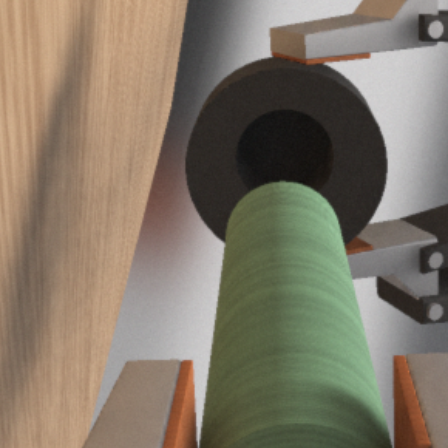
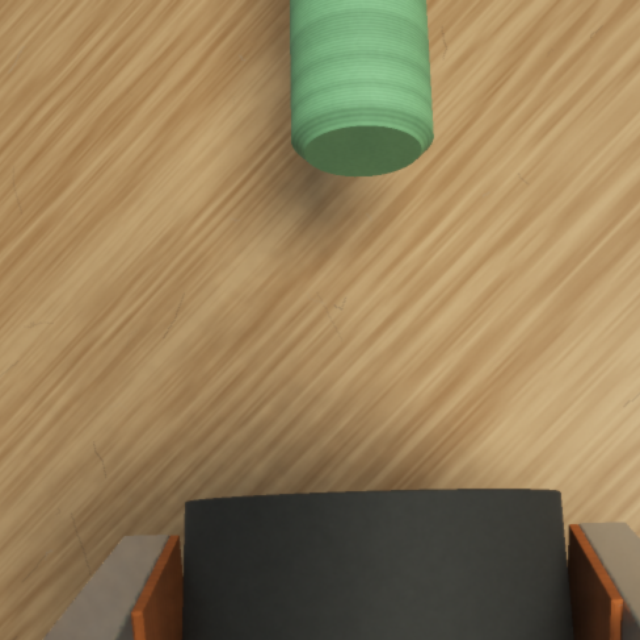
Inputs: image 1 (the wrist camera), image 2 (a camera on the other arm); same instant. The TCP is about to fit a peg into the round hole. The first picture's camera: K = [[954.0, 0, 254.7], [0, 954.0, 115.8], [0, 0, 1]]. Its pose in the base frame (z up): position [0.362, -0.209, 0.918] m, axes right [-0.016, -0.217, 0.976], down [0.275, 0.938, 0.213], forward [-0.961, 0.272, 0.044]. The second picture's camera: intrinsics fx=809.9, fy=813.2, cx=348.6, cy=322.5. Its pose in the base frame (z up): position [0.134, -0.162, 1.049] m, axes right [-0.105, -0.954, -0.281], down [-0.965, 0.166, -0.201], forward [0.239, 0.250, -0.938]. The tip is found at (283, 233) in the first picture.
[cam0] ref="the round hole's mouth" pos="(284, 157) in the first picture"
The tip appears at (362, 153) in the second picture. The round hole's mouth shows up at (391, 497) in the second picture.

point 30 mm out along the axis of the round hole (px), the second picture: (383, 287)
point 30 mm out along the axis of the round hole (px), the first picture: (286, 190)
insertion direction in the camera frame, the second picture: [0.03, 0.97, -0.24]
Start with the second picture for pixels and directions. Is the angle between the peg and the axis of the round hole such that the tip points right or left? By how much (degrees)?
0.0°
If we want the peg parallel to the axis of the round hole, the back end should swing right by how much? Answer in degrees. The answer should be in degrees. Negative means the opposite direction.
0.0
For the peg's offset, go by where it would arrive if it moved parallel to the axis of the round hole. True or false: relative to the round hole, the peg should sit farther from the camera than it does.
False
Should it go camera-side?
Yes.
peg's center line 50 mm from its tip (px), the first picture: (289, 343)
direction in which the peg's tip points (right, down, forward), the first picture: [0.01, -0.20, 0.98]
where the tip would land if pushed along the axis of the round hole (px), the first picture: (281, 166)
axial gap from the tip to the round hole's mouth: 52 mm
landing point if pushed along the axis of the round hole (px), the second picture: (374, 498)
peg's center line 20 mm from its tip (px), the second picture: (358, 36)
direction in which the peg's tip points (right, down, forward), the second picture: [0.03, 0.97, -0.23]
